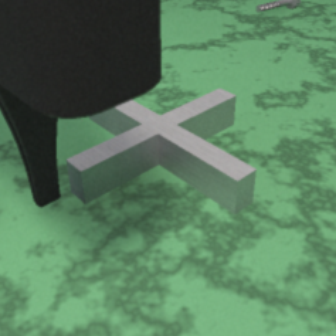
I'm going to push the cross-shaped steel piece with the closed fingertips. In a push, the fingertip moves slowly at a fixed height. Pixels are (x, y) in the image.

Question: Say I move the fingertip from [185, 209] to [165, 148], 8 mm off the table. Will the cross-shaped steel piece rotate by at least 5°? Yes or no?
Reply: Yes
